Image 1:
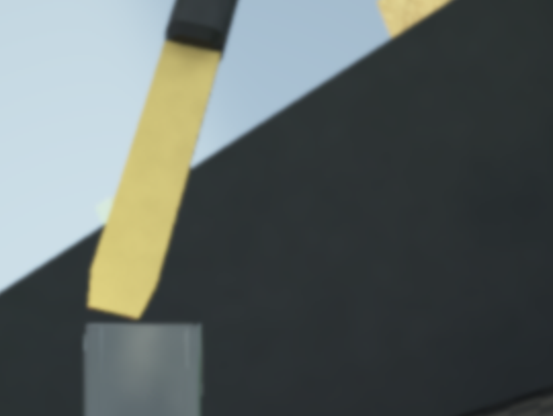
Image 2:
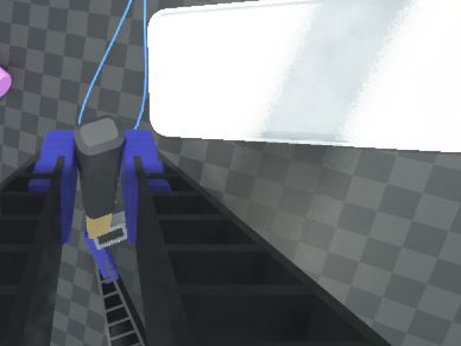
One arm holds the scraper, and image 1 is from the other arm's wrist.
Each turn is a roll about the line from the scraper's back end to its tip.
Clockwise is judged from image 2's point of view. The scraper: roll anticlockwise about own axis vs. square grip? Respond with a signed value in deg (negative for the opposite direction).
19
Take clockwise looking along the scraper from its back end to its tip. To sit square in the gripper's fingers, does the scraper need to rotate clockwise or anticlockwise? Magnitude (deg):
clockwise, 19 deg
